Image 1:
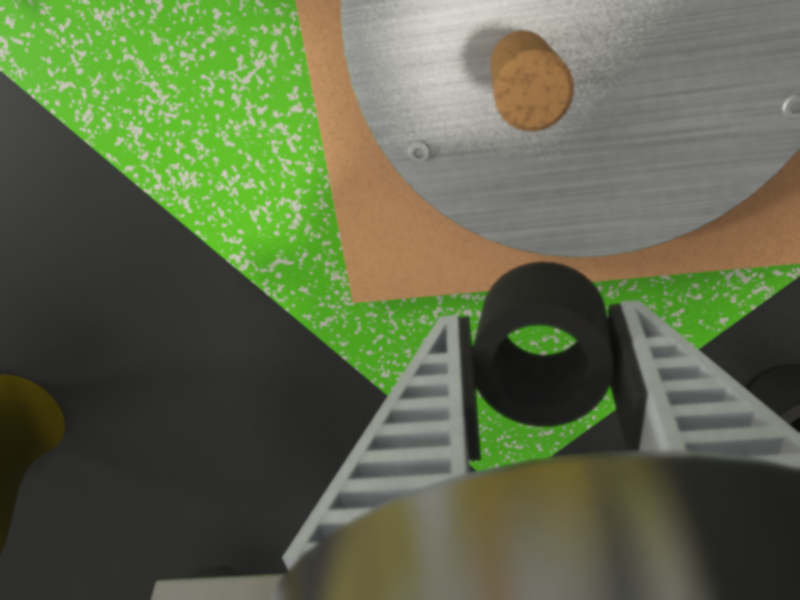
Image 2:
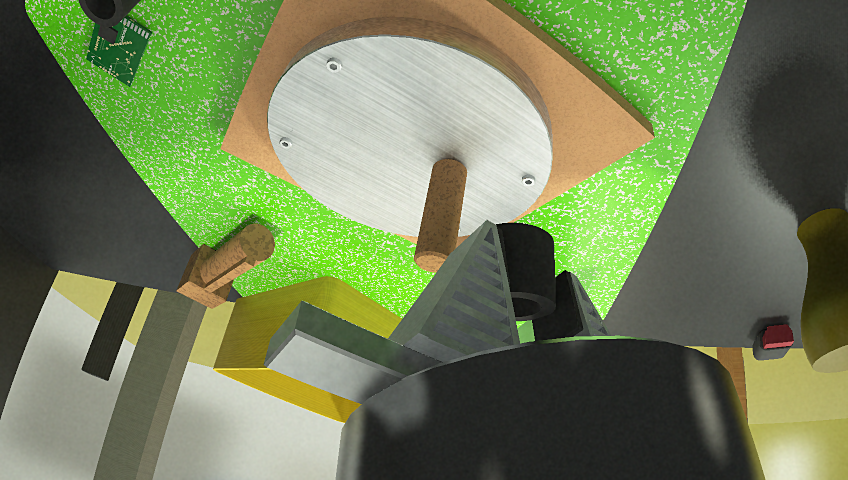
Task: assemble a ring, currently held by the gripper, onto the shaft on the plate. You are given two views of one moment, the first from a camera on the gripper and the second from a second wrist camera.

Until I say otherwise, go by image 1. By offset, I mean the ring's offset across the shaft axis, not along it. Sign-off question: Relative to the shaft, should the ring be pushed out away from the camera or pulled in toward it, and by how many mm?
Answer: In toward the camera, 37.9 mm

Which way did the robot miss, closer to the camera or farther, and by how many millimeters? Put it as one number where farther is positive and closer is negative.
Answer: +37.9 mm

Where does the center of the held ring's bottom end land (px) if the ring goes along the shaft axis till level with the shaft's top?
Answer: (539, 300)

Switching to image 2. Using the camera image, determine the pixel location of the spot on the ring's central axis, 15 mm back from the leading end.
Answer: (511, 295)

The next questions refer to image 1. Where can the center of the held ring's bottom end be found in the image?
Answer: (543, 318)

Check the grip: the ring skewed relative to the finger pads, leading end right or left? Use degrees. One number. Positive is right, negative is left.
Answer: 8.4

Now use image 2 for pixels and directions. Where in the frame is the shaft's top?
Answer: (433, 264)

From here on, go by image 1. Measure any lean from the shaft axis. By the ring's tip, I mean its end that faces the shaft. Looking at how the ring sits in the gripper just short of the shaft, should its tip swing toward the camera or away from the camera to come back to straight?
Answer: Its tip should swing 2.6° toward the camera.

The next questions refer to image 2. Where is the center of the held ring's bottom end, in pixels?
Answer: (512, 242)

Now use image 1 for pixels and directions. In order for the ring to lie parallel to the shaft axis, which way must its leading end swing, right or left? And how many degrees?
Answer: Left, 5.8°

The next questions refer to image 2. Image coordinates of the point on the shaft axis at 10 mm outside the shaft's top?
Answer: (428, 291)

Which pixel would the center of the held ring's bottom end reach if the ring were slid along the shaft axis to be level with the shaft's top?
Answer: (514, 219)

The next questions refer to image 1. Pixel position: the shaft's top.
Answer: (534, 92)

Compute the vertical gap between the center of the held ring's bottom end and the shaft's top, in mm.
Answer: 7.5 mm

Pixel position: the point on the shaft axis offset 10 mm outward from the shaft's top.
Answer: (538, 103)

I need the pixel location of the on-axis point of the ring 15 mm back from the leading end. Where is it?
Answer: (540, 357)

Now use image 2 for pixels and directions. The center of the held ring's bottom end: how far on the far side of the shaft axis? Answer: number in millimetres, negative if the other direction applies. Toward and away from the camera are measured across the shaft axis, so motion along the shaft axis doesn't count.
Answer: -31.4

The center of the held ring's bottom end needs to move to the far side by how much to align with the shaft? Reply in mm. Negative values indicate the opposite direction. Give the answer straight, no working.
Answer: 31.4

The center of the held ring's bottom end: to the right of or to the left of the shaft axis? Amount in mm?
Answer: Right, 22.5 mm

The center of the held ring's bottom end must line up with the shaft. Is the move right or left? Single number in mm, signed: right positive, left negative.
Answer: -22.5
